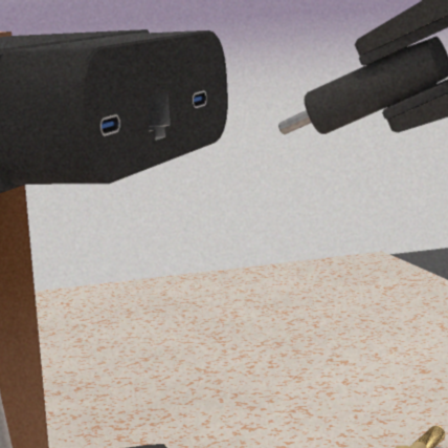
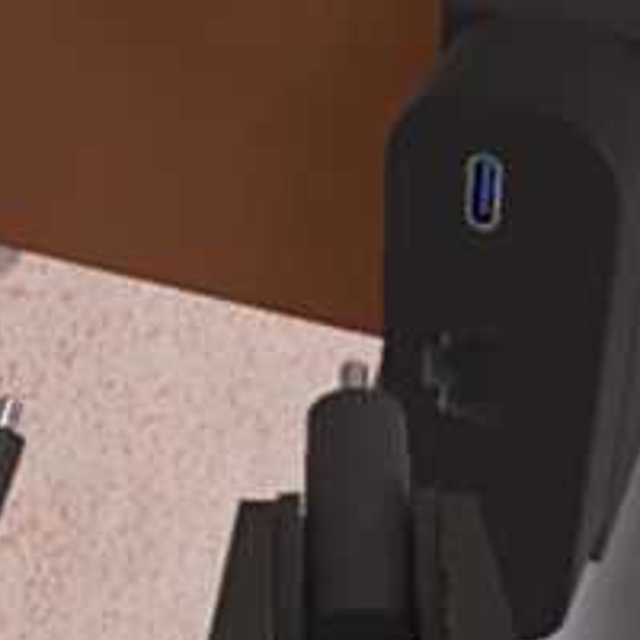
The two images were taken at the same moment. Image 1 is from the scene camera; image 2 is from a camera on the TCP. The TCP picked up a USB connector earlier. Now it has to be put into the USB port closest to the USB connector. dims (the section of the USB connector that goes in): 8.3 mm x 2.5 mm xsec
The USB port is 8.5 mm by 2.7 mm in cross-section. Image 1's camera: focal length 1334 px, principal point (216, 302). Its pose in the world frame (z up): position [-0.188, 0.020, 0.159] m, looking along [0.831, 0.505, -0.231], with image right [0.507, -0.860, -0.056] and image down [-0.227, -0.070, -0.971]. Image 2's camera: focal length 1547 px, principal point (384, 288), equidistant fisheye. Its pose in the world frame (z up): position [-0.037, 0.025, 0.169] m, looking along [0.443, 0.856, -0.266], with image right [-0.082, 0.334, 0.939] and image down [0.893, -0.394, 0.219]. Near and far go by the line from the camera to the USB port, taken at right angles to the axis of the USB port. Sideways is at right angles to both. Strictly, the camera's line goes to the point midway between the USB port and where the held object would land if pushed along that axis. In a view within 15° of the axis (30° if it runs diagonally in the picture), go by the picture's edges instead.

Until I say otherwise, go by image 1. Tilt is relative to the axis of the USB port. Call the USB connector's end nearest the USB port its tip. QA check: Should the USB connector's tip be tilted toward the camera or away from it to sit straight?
The tip should be tilted 4° toward the camera.
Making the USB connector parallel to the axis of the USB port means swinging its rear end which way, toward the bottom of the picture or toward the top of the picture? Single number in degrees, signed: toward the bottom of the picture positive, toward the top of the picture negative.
+22
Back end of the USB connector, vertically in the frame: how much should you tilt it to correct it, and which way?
22°, down
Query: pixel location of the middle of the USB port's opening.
(110, 125)
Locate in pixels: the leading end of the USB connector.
(285, 126)
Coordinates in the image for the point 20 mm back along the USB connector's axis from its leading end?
(382, 83)
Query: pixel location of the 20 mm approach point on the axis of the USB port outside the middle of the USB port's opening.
(206, 123)
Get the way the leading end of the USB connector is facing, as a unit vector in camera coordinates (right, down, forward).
[-0.84, 0.33, 0.42]
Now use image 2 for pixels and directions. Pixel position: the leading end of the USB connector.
(354, 394)
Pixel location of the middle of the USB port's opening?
(483, 192)
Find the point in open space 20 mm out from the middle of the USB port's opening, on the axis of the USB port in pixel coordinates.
(422, 299)
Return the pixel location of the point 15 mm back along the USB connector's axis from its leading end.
(357, 511)
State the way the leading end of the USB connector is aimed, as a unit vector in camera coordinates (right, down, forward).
[-0.03, -0.58, 0.82]
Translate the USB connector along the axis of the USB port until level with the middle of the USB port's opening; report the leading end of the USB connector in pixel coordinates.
(475, 187)
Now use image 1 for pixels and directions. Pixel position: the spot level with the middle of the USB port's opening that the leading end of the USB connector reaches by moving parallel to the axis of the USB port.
(109, 130)
